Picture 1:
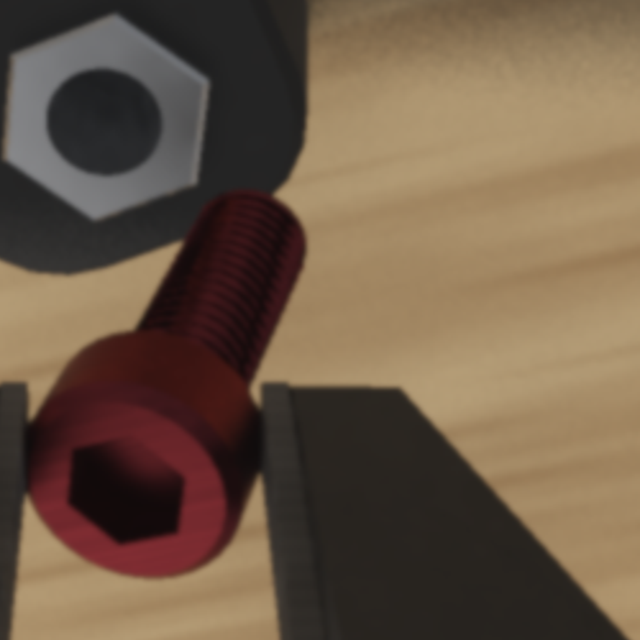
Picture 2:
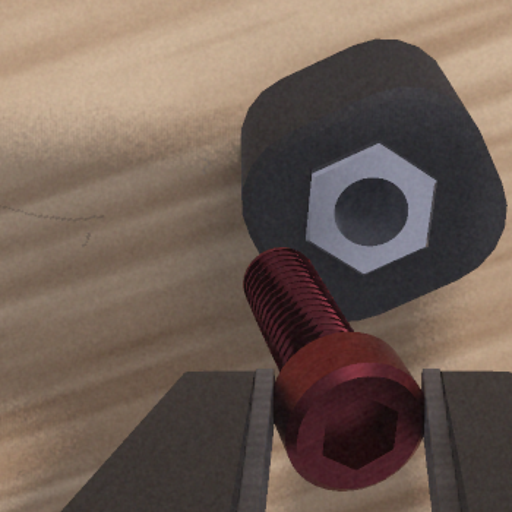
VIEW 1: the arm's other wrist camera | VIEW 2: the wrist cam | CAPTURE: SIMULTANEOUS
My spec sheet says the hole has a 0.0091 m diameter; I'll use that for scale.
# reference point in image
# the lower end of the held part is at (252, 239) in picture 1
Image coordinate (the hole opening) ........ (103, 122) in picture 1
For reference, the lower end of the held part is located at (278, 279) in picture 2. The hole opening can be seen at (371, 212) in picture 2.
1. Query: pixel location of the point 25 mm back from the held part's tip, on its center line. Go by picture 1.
(149, 443)
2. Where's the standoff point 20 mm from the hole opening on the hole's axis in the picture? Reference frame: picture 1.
(70, 241)
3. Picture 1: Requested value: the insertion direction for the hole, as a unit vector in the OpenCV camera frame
[0.09, -0.39, 0.92]
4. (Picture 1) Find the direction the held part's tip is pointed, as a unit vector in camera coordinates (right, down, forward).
[0.28, -0.38, 0.88]
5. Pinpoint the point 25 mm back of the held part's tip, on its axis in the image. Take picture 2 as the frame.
(344, 404)
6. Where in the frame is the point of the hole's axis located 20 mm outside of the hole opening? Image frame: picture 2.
(393, 287)
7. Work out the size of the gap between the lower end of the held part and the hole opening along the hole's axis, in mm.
18 mm
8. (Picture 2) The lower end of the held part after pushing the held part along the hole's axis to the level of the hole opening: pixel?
(272, 212)
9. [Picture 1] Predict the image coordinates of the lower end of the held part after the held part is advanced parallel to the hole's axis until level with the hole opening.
(259, 133)
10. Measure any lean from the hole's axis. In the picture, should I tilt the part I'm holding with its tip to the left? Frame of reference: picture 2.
No
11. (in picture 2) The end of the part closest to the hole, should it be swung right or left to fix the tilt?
It should be swung right.
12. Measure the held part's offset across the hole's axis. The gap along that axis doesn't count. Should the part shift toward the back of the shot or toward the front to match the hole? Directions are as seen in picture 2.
Toward the back
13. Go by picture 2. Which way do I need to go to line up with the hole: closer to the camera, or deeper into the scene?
Deeper into the scene.
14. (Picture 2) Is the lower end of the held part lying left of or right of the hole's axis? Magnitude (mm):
Left, 12 mm
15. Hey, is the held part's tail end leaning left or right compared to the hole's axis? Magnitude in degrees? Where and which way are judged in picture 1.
Left, 11 deg
